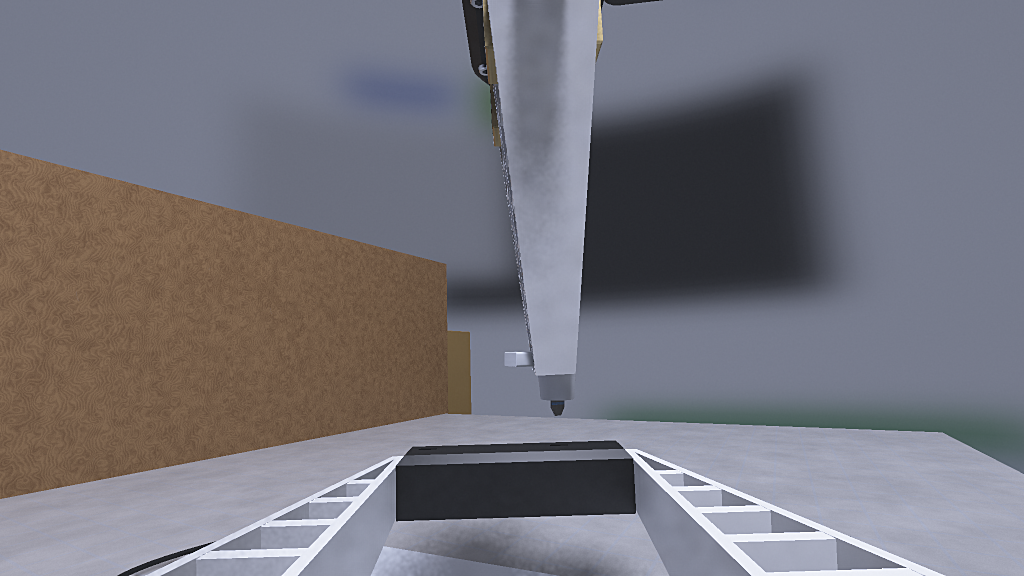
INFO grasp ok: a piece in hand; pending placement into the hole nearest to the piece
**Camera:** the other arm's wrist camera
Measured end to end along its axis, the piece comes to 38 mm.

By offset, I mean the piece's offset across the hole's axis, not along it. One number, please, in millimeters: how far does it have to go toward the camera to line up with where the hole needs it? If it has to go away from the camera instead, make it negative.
+2 mm
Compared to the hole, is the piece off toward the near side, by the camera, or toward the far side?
Toward the far side, 2 mm.
